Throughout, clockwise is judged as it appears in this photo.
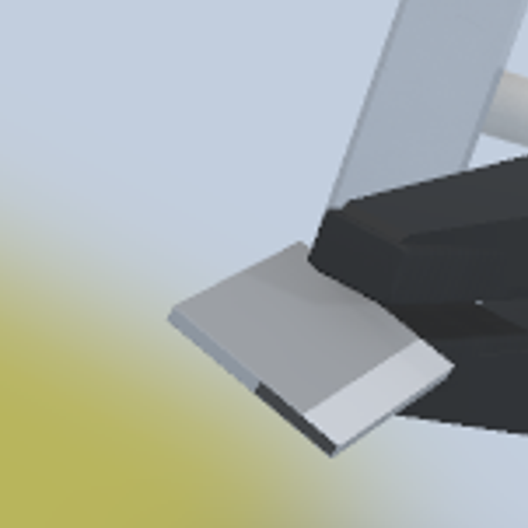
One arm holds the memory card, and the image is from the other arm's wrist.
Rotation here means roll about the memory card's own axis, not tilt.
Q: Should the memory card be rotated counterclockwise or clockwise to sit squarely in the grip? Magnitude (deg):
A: 15 degrees counterclockwise
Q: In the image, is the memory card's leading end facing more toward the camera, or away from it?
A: Toward
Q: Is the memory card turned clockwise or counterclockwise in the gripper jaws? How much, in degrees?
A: 15 degrees clockwise
